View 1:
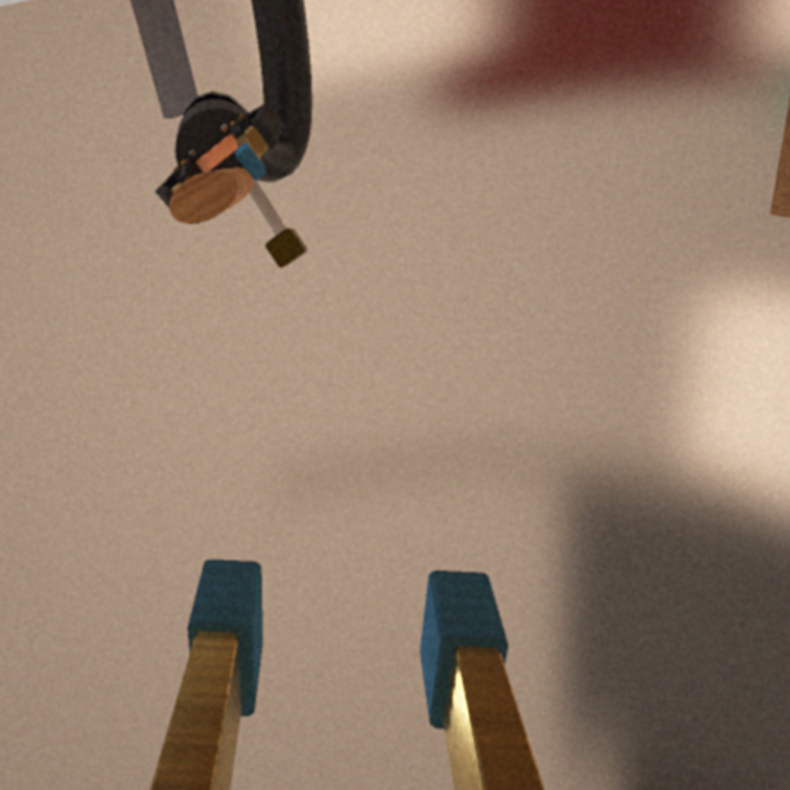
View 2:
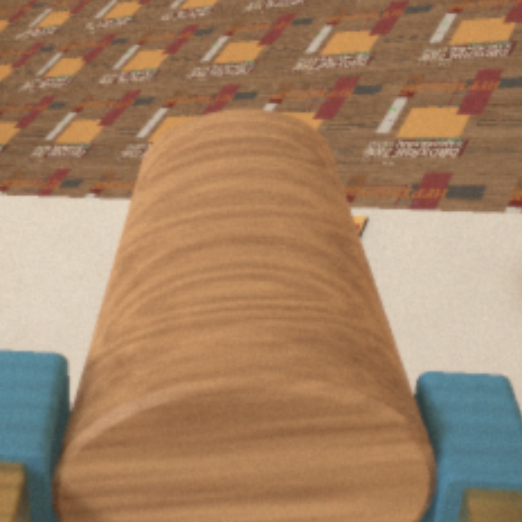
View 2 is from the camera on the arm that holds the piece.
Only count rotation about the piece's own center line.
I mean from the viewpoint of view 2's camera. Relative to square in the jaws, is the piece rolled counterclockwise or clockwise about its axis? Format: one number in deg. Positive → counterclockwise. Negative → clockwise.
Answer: 9

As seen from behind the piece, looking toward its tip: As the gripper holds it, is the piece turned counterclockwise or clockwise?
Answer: counterclockwise

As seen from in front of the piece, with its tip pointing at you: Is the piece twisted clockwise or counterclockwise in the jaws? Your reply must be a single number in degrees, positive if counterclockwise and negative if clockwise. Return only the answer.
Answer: -9

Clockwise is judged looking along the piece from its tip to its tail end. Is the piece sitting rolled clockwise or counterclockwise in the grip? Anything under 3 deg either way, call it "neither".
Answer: clockwise
